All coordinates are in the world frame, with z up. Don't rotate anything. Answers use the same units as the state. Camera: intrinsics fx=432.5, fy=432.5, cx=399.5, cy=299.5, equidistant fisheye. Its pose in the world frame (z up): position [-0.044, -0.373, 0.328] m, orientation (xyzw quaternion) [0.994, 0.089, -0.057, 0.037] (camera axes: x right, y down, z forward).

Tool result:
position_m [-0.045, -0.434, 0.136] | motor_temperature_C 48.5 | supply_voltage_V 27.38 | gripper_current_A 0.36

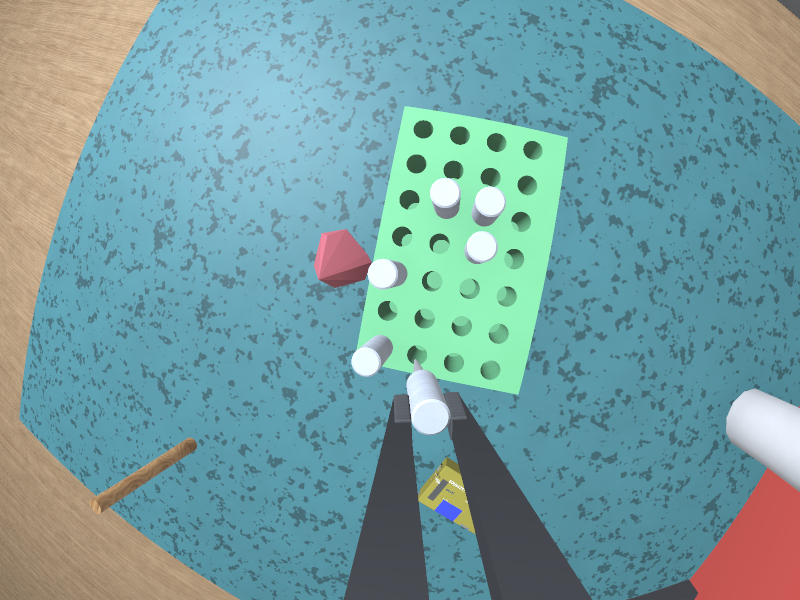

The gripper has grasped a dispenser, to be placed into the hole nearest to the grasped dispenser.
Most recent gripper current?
0.36 A
